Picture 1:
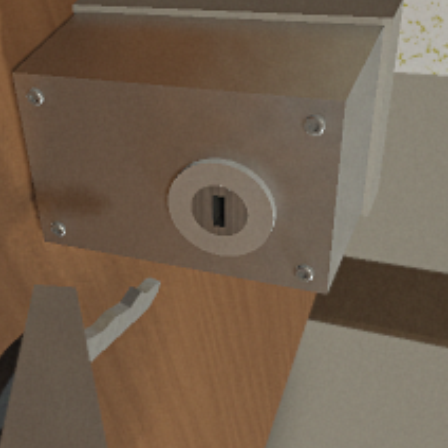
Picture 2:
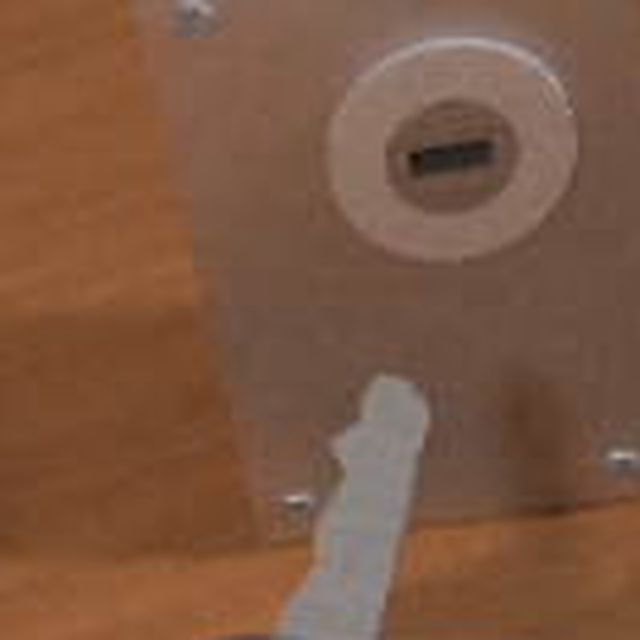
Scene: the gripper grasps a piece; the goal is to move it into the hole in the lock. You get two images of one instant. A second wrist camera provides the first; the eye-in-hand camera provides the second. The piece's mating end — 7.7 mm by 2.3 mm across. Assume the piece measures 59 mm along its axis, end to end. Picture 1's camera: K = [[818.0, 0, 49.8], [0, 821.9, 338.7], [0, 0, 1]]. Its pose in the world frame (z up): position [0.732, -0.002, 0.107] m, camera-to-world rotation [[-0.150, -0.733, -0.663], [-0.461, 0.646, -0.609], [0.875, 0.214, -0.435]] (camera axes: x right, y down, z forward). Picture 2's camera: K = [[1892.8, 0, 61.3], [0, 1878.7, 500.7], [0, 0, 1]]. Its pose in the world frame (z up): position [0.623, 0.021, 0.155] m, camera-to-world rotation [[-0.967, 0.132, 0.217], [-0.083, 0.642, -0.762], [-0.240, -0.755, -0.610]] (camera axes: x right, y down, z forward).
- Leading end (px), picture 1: (154, 284)
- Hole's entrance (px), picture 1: (219, 211)
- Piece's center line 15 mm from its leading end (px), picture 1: (117, 317)
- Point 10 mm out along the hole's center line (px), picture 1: (204, 236)
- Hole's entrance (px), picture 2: (451, 157)
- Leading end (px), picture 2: (390, 386)
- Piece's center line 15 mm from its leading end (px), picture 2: (359, 504)
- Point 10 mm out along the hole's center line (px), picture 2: (458, 207)
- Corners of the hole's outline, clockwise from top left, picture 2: (408, 152), (491, 138), (494, 163), (412, 177)
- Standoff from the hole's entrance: 38.3 mm
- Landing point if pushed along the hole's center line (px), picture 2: (372, 169)
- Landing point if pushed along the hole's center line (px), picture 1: (219, 180)

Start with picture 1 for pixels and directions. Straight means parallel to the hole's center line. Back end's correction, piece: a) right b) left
a

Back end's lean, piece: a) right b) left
b

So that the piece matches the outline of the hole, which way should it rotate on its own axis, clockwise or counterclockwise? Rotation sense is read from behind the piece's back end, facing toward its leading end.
Counterclockwise

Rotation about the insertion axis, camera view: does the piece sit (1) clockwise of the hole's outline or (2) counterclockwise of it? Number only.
1

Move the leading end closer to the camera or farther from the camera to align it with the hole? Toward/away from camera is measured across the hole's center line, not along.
Farther

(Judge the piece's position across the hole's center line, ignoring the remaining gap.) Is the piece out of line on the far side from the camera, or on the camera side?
On the camera side, 7.4 mm.

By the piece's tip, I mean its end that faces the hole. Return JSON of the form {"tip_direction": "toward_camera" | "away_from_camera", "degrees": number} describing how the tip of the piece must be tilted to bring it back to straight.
{"tip_direction": "toward_camera", "degrees": 10}
